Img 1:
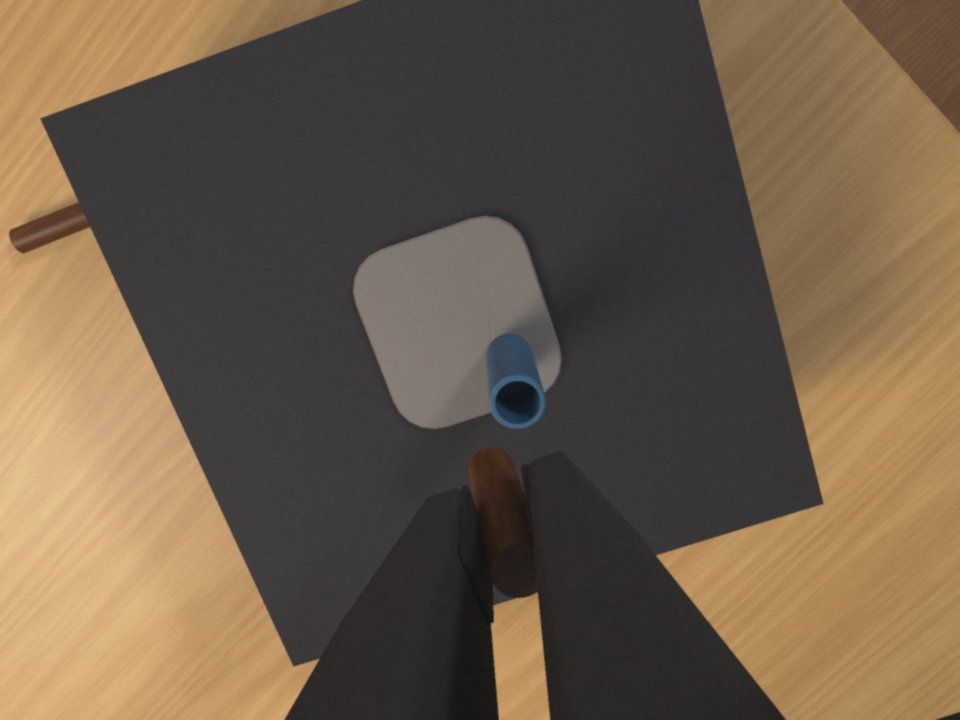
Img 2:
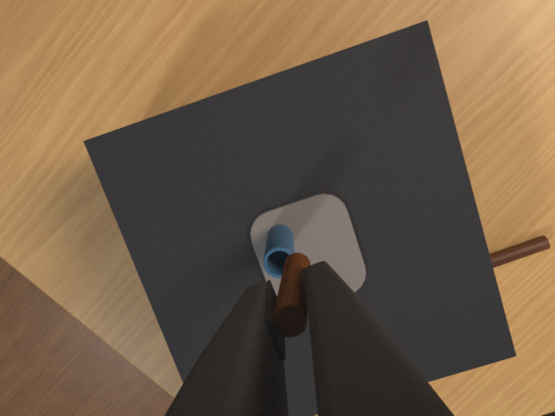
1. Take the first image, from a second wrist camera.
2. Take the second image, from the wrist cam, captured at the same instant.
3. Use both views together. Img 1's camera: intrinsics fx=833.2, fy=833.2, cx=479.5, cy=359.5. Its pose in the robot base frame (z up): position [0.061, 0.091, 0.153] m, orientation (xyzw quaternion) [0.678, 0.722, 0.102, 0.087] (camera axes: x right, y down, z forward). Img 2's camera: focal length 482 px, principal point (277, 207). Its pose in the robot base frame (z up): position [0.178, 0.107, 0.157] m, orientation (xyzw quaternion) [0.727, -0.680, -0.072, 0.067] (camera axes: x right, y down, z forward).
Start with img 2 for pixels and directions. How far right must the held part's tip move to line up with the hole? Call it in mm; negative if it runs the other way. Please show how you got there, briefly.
Tip at (297, 265), hole at (279, 263)
Gap along the axis ≈ 22.3 mm
Pushed straight in, it lands at (295, 247)
Its miss has a component of 17.0 px right
Scale that way ≈ 2.54 px/mm
Offset = 17.0 / 2.54 = 6.7 mm
=> -6.7
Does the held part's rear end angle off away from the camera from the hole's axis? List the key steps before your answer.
If it were straight, the held part would be seen about 18° from end-on
It's seen about 20° from end-on
Its rear end leans 20 - 18 = 2° away from the camera, so its tip points toward the camera
=> yes
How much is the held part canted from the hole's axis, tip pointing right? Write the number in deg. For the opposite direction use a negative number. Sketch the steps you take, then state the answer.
Tip at (297, 265)
30 mm back along its center line: (292, 300)
If it were straight, that would be at (300, 297)
The difference has a component of 8.0 px left
At about 3.49 px/mm, that's 8.0 / 3.49 = 2.3 mm
Its rear end leans asin(2.3 / 30) = 4° that way, so its tip points right
=> 4
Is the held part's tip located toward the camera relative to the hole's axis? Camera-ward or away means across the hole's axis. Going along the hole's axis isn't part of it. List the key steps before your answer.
Img 2: tip at (297, 265), hole at (279, 263)
Img 1: tip at (491, 468), hole at (517, 402)
Let g be the gap along the axis, d the offset away from img 2's camera, and s the offset to the right in img 2
s ≈ 6.7 mm
In img 2 it looks 0.4 mm out along the axis: 0.31 g + 0.95 d - 0.05 s = 0.4
In img 1 it looks 12.1 mm out along the axis: 0.32 g - 0.94 d - 0.15 s = 12.1
Solving: g = 22.1 mm, d = -6.4 mm
=> yes
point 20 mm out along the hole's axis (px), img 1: (523, 433)
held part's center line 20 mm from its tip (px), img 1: (502, 508)
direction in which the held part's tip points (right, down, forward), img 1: [-0.09, -0.23, 0.97]
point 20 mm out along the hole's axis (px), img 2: (278, 280)
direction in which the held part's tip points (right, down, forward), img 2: [0.09, -0.23, 0.97]
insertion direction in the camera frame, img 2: [0.01, -0.19, 0.98]
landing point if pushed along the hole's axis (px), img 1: (488, 430)
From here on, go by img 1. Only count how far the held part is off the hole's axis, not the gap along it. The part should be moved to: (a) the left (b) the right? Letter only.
b
